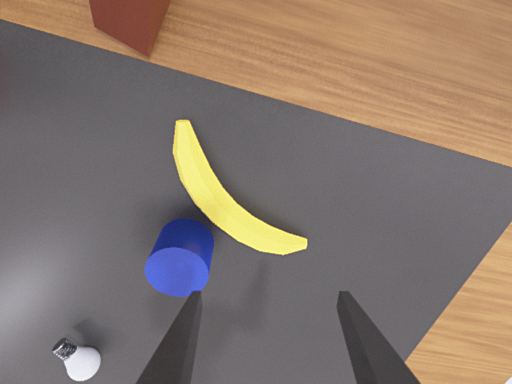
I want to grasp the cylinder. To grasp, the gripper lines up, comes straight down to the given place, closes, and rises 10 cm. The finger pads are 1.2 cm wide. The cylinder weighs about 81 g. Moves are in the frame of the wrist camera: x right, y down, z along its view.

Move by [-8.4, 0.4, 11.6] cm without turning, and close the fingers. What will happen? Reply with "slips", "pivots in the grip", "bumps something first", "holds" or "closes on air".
bumps something first
